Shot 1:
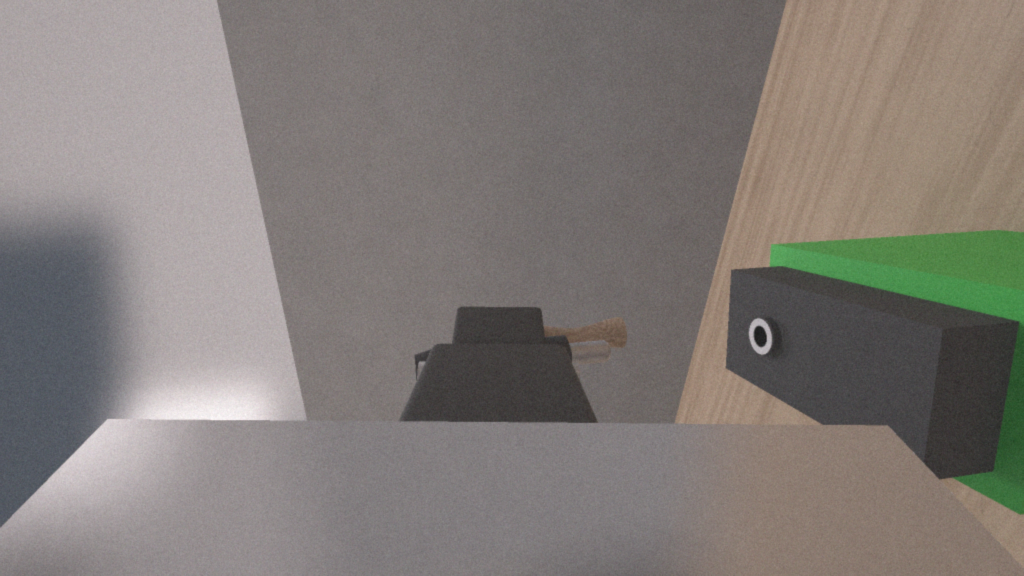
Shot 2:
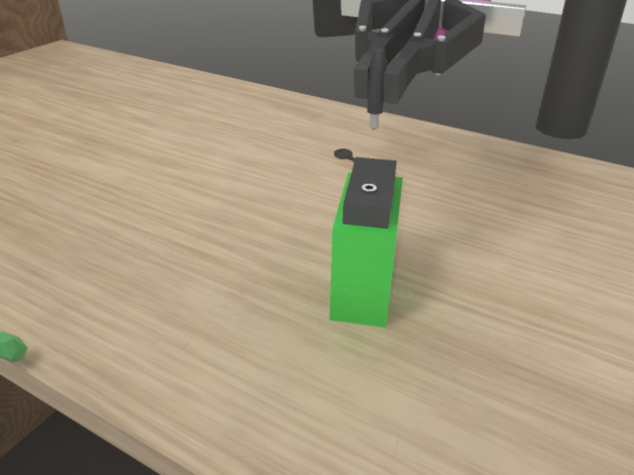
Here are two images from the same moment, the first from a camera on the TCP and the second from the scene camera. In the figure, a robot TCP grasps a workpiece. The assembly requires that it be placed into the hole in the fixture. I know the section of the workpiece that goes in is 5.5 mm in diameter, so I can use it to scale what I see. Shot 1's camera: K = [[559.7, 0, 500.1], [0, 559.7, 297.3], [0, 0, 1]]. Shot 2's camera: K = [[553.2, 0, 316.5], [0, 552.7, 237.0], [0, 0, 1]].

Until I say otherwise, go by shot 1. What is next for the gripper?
It's lined up and straight, so guide it straight in.
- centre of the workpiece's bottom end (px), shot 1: (608, 350)
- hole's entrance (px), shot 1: (760, 336)
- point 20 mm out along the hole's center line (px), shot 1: (689, 343)
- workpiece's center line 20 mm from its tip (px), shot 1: (530, 357)
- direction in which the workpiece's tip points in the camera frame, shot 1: [0.98, -0.07, 0.16]
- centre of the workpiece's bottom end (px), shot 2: (373, 128)
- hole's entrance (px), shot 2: (369, 187)
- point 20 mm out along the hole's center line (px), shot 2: (371, 160)
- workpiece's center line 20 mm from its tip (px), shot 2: (375, 97)
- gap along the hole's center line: 0.0421 m
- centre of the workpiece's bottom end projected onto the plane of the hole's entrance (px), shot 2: (369, 187)
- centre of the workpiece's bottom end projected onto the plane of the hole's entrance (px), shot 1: (760, 336)
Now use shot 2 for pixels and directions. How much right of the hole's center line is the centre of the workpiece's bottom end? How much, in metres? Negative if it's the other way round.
0.0001
